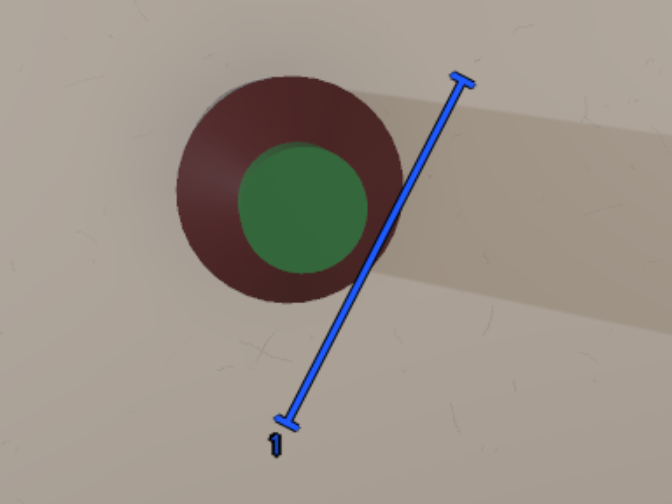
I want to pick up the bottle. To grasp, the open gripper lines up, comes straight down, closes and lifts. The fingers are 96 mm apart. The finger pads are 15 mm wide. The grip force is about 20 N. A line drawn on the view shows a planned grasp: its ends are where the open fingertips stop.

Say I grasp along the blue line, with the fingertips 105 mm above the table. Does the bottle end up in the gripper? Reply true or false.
false
